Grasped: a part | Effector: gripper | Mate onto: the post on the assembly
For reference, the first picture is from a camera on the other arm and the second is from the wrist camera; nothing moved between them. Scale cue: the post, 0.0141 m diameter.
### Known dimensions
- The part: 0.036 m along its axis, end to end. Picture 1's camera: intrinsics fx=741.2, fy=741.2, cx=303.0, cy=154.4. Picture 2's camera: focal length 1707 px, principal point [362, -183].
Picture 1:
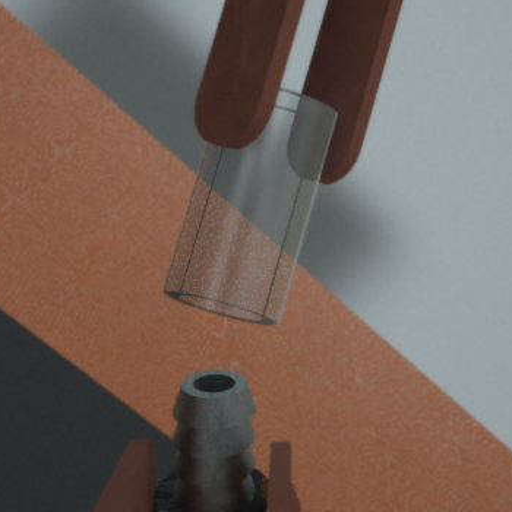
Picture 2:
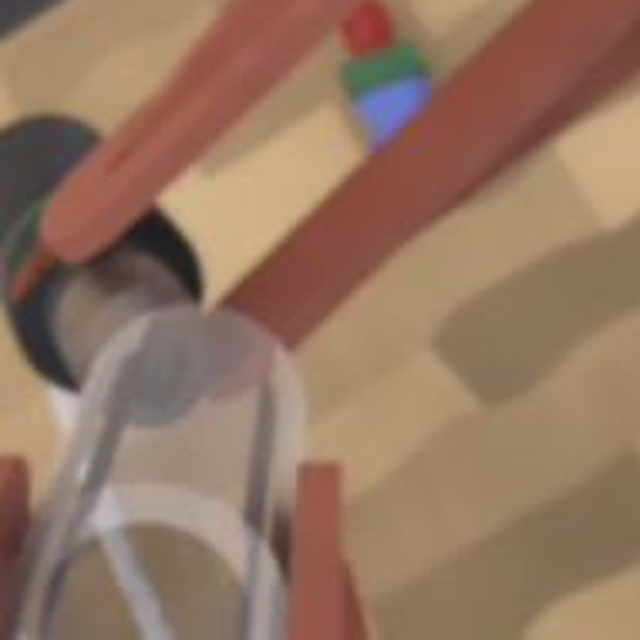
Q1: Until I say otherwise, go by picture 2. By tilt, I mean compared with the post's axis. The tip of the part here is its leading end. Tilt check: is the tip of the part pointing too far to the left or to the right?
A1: right

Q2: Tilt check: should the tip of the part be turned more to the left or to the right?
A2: left

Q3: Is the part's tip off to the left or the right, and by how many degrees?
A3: The right, 21°

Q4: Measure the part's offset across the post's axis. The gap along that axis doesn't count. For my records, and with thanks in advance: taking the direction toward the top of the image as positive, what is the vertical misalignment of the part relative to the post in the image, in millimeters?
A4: +1.7 mm
